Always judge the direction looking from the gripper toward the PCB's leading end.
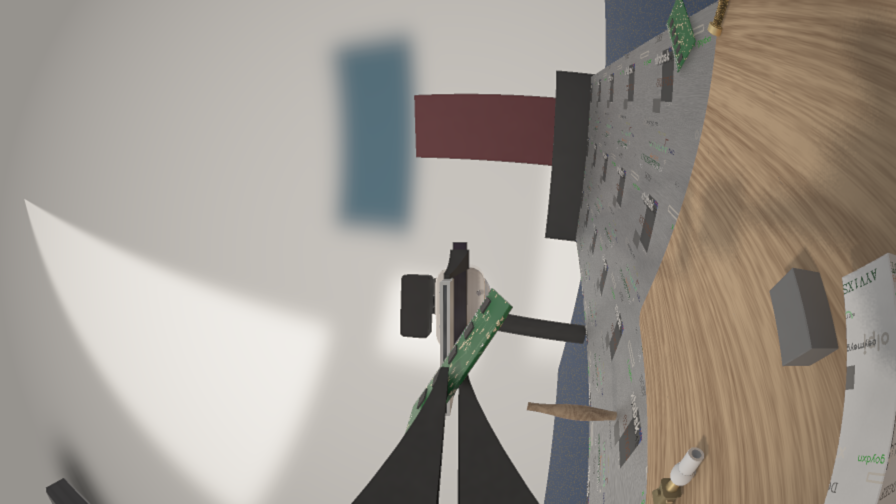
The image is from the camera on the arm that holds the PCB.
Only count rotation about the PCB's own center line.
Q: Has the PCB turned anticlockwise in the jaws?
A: No
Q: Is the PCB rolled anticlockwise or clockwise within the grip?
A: Clockwise
